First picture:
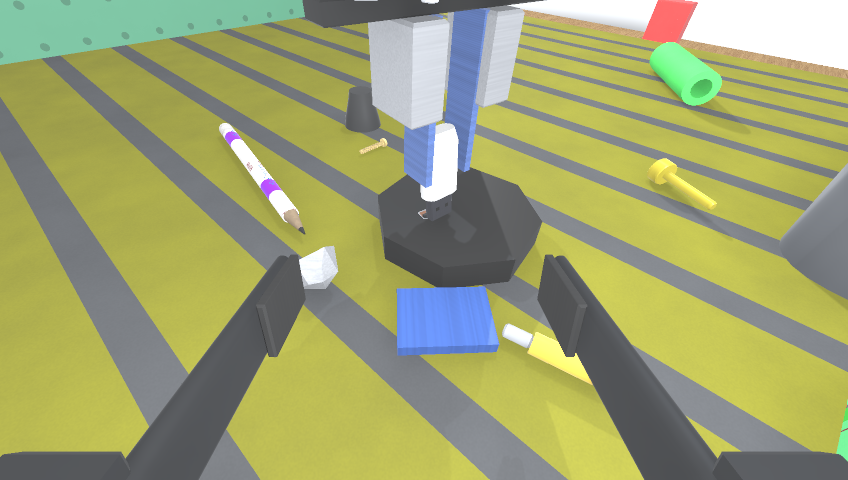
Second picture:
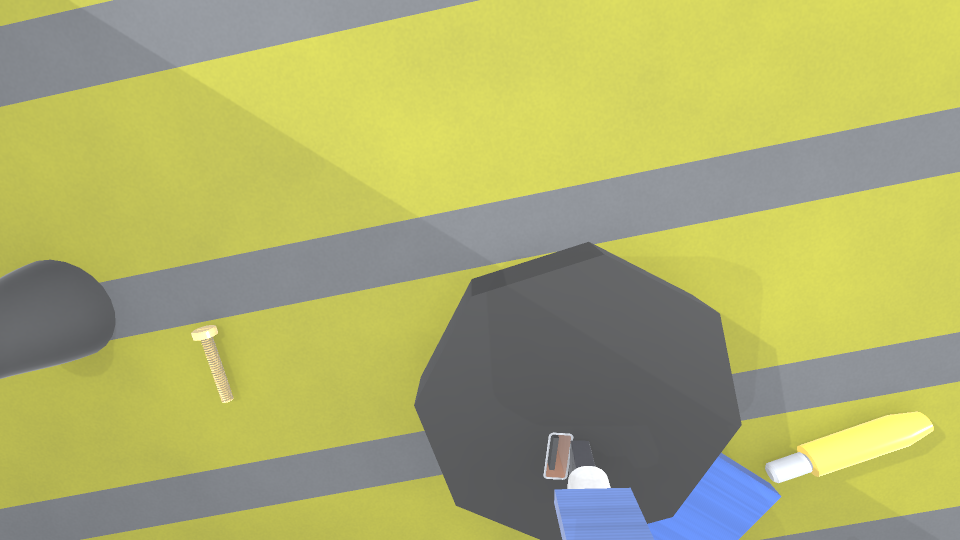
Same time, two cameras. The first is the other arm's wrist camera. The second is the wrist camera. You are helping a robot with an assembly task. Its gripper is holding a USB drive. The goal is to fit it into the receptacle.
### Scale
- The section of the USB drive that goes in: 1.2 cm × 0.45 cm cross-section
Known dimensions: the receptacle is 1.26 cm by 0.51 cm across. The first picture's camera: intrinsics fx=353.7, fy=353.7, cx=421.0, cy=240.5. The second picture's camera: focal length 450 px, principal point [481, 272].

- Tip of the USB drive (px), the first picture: [439, 214]
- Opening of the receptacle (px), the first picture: [432, 211]
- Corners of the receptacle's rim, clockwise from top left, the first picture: [418, 212], [440, 204], [446, 210], [424, 218]
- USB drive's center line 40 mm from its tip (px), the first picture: [438, 133]
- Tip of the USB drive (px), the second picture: [578, 460]
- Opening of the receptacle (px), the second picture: [558, 456]
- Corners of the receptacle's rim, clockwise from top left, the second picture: [551, 434], [571, 435], [565, 477], [545, 476]
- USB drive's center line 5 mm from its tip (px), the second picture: [581, 474]
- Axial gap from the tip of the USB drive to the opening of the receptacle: 1 mm
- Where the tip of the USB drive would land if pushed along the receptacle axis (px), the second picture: [577, 456]
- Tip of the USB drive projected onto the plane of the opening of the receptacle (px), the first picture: [438, 216]
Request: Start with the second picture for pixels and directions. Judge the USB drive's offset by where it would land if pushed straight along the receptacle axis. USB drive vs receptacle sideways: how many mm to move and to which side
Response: 5 mm, left
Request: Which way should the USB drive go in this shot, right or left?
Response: It should go left.
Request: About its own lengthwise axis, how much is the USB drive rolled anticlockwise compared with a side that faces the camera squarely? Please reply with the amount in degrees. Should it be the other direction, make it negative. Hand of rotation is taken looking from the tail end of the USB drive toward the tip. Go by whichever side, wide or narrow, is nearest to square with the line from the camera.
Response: -12
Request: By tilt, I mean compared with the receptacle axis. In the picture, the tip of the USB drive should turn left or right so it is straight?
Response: left
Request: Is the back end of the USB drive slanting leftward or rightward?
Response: It slants leftward.
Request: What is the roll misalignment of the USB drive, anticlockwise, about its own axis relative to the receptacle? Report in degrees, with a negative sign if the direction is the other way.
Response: 5
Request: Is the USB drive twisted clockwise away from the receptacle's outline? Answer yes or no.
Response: No
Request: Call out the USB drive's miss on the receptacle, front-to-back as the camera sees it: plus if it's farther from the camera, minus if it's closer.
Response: +2 mm
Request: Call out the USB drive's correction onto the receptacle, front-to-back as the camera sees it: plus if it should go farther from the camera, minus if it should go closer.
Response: -2 mm
